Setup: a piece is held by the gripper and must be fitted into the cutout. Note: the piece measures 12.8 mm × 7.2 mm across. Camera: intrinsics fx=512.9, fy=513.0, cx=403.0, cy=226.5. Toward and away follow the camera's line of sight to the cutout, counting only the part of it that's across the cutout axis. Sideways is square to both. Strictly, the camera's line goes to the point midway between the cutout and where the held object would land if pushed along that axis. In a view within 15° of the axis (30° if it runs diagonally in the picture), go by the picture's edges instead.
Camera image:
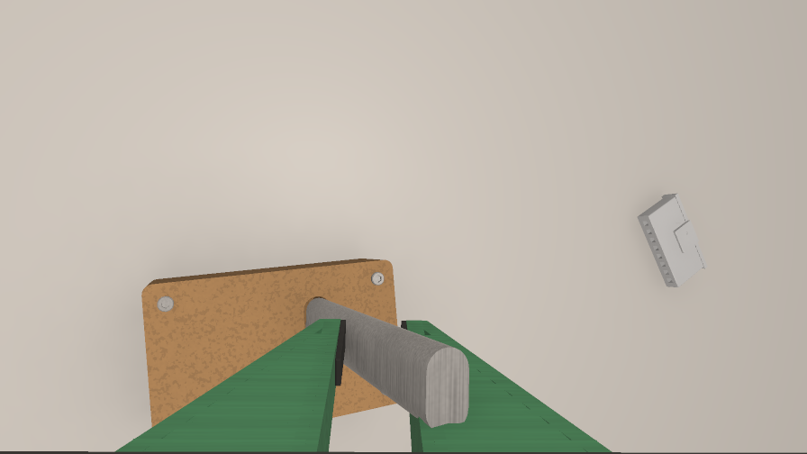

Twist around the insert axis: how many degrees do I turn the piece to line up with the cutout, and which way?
6°, counterclockwise
